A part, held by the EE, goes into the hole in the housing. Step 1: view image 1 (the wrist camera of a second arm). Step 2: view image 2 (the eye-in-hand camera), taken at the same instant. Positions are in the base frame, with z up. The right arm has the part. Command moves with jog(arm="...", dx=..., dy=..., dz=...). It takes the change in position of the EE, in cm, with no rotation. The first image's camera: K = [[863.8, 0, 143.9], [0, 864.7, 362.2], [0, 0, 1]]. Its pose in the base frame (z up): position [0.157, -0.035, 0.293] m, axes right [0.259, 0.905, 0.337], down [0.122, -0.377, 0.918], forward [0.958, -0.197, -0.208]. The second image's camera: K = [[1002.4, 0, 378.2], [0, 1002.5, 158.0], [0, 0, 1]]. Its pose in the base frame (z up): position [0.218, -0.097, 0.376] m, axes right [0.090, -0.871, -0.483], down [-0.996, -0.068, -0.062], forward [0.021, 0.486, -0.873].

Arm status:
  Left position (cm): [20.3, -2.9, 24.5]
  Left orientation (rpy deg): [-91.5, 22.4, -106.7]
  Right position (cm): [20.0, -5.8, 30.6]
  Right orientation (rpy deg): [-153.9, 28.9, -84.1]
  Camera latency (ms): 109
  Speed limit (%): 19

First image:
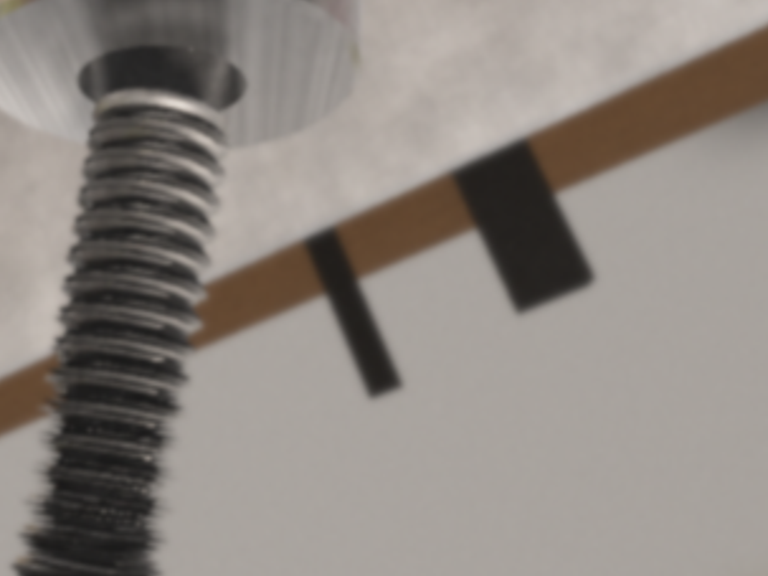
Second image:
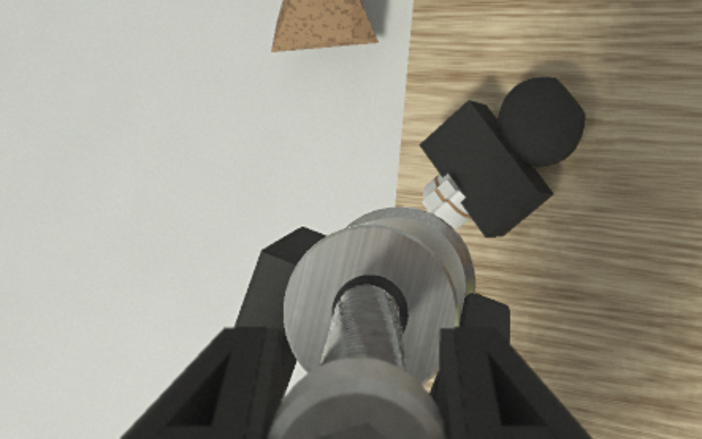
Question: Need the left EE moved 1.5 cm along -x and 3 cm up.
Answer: jog(arm="left", dx=-1.5, dy=0.0, dz=3.0)
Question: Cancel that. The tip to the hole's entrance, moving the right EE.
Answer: jog(arm="right", dx=0.0, dy=0.1, dz=-0.2)
